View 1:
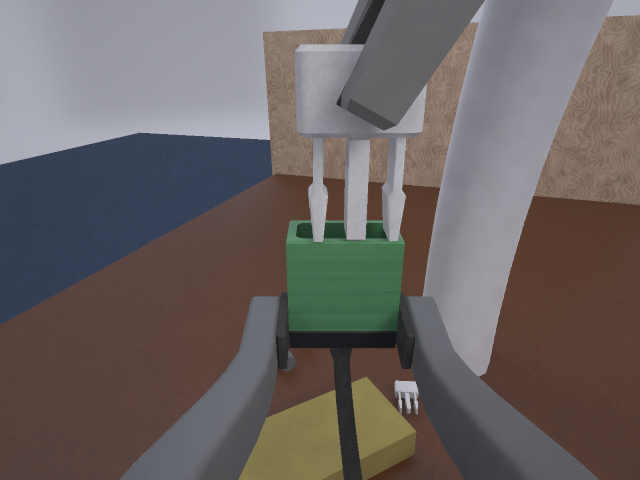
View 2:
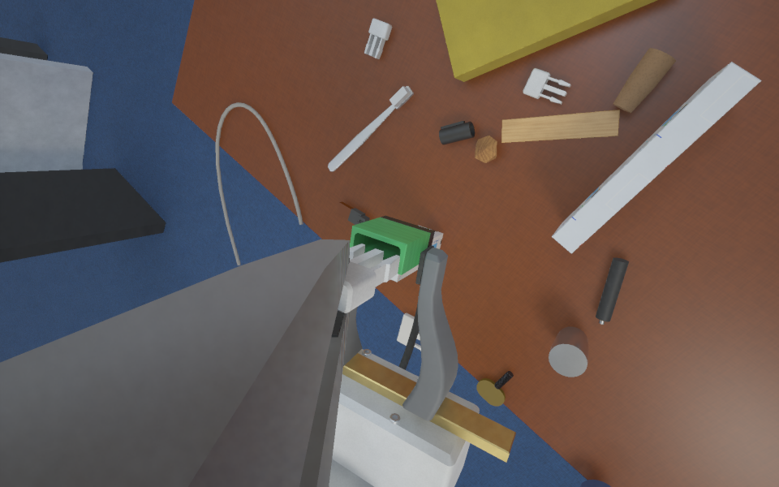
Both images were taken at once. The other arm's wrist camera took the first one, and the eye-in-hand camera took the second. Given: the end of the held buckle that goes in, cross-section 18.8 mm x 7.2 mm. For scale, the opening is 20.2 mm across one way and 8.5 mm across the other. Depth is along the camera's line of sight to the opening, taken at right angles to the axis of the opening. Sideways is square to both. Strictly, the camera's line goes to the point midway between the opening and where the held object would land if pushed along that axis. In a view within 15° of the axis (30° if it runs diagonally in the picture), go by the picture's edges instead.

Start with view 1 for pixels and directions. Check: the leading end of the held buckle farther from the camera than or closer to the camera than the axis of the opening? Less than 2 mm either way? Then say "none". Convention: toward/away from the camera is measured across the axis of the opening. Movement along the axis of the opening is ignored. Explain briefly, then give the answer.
View 1: tip at (354, 234), opening at (343, 230)
View 2: tip at (379, 258), opening at (375, 250)
Let g be the gap along the axis, d the offset away from view 1's camera, and s the offset to the right in view 1
s ≈ 2.2 mm
In view 1 it looks -0.9 mm out along the axis: 0.92 g + 0.38 d - 0.01 s = -0.9
In view 2 it looks 0.2 mm out along the axis: 0.56 g - 0.56 d - 0.61 s = 0.2
Solving: g = 0.1 mm, d = -2.6 mm
So: closer
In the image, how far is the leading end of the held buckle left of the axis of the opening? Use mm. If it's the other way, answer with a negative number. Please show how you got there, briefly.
Tip at (354, 234), opening at (343, 230)
Gap along the axis ≈ 0.2 mm
Pushed straight in, it lands at (354, 235)
Its miss has a component of 10.5 px right
Scale that way ≈ 4.75 px/mm
Offset = 10.5 / 4.75 = 2.2 mm
So: -2.2
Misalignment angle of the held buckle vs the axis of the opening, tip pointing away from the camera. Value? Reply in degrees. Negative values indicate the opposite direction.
0
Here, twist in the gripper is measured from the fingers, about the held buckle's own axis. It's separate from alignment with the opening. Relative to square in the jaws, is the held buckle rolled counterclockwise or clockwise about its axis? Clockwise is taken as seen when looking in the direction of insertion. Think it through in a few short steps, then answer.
Across its tip, its midline runs from (313, 235) to (394, 234)
Square in the fingers, that would run from (313, 237) to (393, 232)
So it's rolled about 7° clockwise
So: clockwise
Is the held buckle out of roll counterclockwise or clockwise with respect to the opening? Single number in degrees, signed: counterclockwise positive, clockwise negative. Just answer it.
2
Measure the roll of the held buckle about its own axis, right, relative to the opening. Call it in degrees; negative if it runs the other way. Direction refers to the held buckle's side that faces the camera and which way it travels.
2
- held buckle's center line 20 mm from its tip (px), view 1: (357, 137)
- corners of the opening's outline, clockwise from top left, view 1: (297, 222), (388, 222), (394, 238), (295, 238)
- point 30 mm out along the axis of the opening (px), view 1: (347, 80)
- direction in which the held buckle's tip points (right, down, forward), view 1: [0.00, 0.91, 0.41]
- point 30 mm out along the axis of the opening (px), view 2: (326, 272)
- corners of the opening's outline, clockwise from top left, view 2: (355, 231), (401, 247), (397, 269), (352, 252)
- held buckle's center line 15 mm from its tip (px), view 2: (356, 269)
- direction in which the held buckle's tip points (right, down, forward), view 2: [0.48, -0.21, 0.85]
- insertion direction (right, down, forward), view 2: [0.48, -0.21, 0.85]
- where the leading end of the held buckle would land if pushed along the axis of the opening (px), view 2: (379, 258)
